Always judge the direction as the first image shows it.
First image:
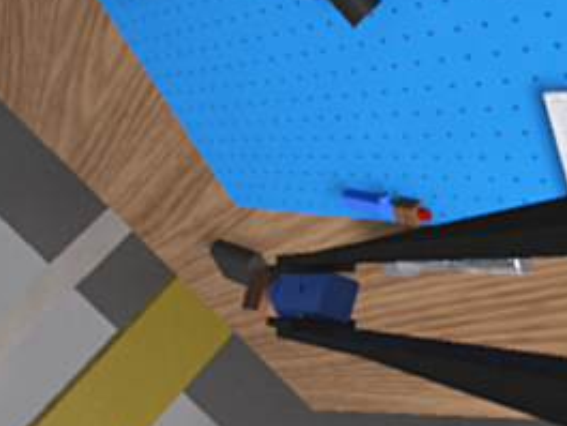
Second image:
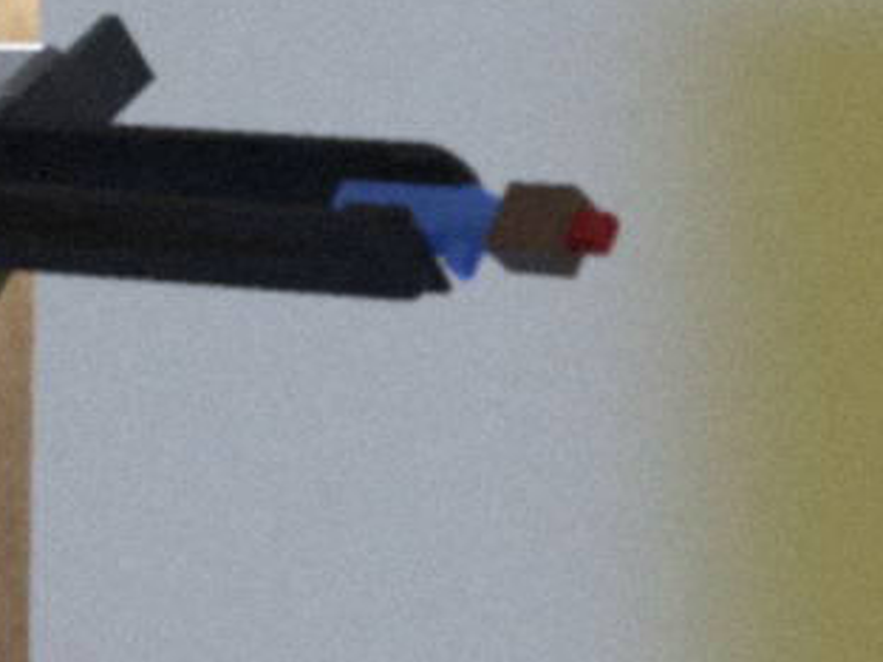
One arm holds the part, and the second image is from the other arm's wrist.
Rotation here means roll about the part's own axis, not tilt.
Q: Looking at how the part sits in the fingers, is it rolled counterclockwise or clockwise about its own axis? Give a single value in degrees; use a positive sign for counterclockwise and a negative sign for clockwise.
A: -18
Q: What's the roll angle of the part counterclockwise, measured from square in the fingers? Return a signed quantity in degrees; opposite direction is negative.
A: -18
